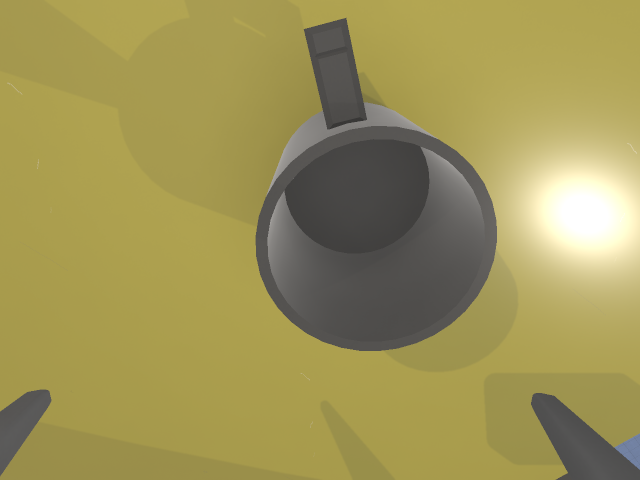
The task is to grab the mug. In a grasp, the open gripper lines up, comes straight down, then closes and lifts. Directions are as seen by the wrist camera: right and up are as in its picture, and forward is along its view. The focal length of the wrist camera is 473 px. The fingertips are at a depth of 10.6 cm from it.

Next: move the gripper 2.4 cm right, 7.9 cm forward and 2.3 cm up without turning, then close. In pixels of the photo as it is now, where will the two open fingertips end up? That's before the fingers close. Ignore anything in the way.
(225, 270) and (502, 273)

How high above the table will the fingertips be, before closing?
3.7 cm

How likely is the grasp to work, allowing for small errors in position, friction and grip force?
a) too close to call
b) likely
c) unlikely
a

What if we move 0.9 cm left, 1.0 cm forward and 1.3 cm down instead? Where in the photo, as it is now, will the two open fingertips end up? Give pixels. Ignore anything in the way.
(39, 433) and (478, 436)

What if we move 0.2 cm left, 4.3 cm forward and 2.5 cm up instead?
(122, 271) and (463, 274)

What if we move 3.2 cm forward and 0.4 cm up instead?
(113, 345) and (482, 348)

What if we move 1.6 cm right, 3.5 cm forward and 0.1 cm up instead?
(171, 352) and (532, 355)

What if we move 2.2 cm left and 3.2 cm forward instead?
(38, 360) and (409, 362)

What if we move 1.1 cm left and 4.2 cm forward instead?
(91, 351) and (435, 354)
